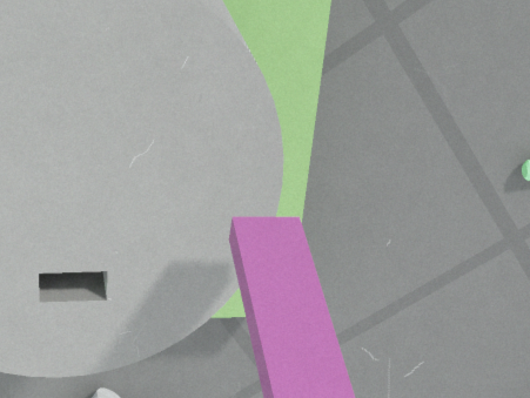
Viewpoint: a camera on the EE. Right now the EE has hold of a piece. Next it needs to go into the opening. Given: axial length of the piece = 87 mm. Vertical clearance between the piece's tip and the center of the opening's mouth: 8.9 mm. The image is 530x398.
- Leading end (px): (263, 228)
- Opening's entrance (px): (73, 286)
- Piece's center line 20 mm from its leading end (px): (286, 313)
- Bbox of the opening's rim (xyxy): [38, 271, 107, 302]
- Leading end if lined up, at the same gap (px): (75, 314)
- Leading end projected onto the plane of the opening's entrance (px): (253, 202)
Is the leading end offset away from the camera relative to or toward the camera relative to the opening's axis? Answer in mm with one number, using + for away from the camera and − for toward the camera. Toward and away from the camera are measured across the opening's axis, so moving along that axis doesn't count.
-7
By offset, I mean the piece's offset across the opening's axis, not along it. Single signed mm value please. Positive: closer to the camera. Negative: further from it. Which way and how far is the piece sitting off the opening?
7
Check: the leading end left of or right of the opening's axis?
Right
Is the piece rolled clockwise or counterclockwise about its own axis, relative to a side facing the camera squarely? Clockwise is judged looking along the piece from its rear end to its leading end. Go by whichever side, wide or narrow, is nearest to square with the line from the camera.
Clockwise
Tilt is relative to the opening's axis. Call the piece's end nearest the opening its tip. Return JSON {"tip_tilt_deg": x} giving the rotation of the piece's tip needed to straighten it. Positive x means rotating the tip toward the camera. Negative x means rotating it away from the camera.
{"tip_tilt_deg": -8}
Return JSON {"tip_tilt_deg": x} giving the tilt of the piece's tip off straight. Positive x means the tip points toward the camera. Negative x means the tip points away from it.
{"tip_tilt_deg": 8}
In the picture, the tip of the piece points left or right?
right
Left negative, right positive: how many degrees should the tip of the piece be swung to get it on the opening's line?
-3°
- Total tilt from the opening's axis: 8°
